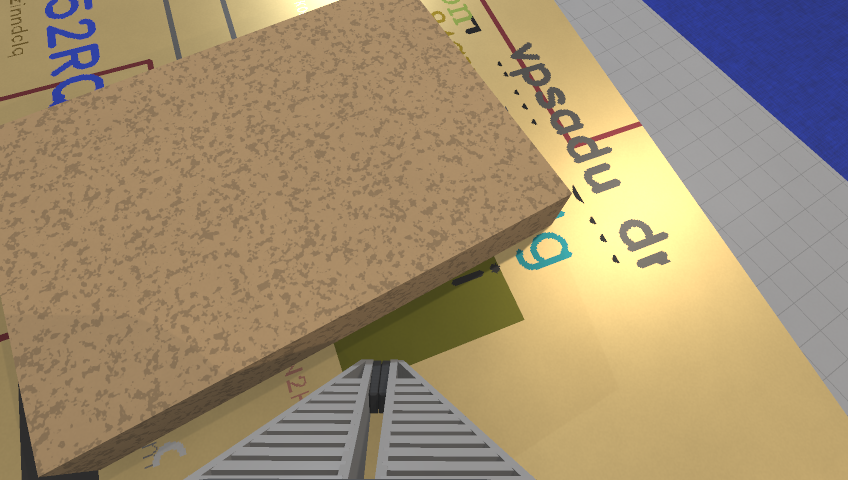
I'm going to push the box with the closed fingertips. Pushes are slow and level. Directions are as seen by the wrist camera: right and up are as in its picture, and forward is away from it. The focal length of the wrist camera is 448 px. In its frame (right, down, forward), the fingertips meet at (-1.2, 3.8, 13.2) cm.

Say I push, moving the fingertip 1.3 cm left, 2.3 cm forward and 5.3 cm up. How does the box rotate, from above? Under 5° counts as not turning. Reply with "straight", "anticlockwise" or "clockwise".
anticlockwise
